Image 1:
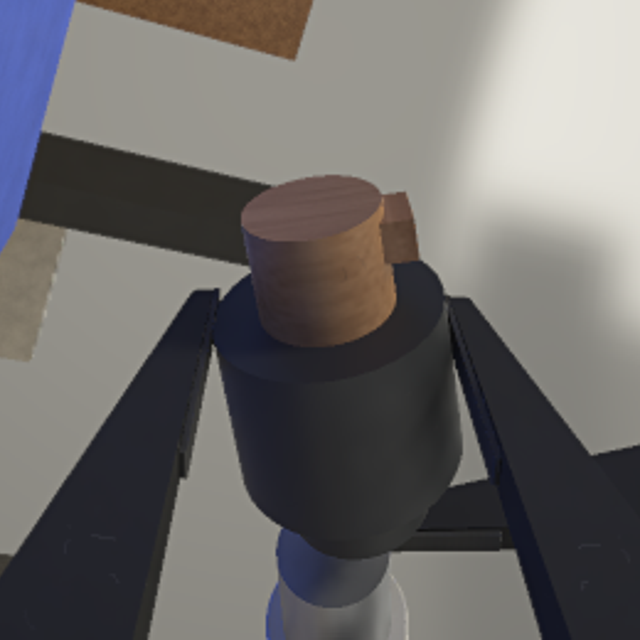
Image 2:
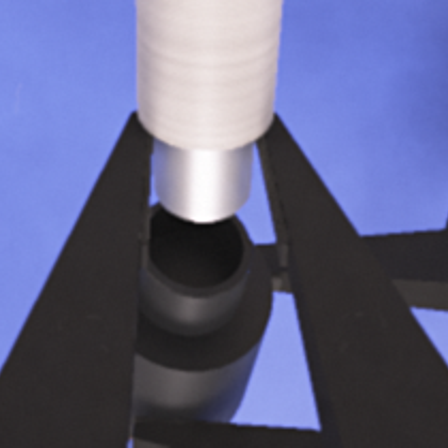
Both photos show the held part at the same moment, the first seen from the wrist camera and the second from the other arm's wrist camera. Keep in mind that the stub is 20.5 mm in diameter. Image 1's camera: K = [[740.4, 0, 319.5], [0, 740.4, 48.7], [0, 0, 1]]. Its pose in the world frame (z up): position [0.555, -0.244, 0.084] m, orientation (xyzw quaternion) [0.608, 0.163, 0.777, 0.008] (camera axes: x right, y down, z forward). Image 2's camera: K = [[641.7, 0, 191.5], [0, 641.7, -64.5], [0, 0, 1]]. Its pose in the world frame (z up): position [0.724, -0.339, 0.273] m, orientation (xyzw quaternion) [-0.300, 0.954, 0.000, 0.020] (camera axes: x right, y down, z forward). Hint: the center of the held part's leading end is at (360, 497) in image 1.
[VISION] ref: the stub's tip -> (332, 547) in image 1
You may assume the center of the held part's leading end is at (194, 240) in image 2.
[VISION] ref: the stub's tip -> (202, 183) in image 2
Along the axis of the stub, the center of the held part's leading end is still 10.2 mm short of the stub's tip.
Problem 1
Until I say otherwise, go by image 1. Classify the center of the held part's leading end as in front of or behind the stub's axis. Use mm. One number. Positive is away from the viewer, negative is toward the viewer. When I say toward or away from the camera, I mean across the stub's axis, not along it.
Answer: 1.7
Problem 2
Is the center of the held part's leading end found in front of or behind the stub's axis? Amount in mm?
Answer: behind, 1.7 mm
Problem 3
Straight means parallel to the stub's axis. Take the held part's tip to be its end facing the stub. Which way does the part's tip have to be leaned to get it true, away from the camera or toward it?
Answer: Away
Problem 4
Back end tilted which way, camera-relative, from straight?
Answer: Away from the camera.
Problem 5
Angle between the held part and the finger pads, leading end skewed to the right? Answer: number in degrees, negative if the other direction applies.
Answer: 11
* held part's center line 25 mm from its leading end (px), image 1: (339, 376)
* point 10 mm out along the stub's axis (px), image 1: (330, 508)
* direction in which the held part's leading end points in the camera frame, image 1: [0.15, 0.96, 0.24]
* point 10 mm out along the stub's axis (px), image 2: (201, 220)
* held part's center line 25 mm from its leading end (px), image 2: (177, 316)
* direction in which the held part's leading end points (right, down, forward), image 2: [0.15, -0.89, -0.44]
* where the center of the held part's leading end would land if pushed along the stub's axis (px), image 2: (195, 202)
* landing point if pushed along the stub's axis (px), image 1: (361, 536)
